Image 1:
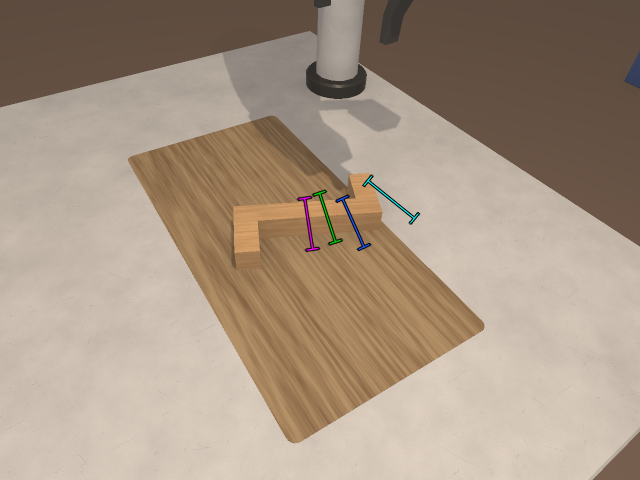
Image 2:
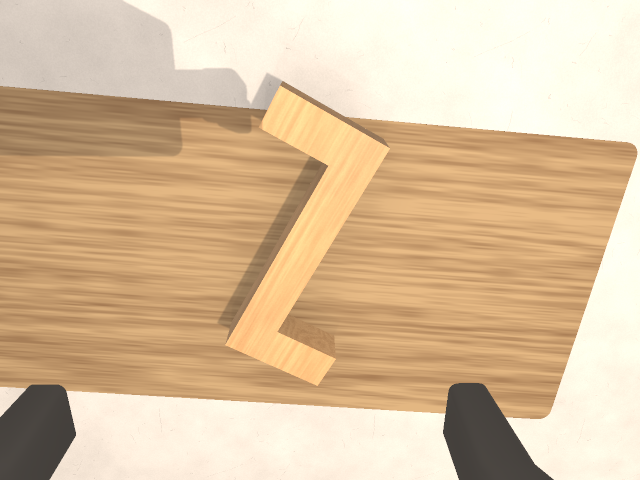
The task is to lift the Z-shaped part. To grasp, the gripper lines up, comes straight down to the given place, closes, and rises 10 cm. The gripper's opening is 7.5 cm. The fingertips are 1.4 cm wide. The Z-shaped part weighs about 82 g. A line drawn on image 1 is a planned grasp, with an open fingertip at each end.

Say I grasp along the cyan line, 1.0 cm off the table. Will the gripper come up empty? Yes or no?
Yes
